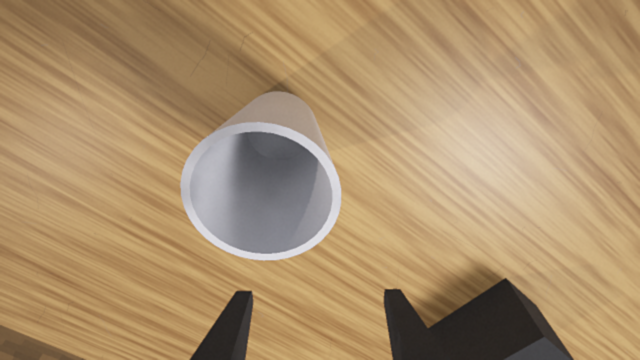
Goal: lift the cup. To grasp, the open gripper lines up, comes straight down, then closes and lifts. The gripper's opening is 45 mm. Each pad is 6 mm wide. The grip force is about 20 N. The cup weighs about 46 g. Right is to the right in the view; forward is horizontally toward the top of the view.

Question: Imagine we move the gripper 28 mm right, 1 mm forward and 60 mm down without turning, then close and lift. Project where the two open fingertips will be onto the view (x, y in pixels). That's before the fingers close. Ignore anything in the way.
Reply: [328, 201] and [419, 200]

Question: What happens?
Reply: A finger hits the cup on the way in.

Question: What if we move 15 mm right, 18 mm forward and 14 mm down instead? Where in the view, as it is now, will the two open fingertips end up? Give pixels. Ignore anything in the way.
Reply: [296, 229] and [423, 227]

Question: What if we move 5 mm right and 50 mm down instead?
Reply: [281, 214] and [377, 213]

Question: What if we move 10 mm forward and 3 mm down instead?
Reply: [251, 266] and [384, 265]

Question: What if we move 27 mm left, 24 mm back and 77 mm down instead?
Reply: [229, 224] and [309, 223]

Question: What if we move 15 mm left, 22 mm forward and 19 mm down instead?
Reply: [214, 211] and [340, 210]

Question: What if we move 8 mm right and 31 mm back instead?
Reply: [279, 354] and [397, 352]

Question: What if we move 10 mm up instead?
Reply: [248, 318] and [388, 317]
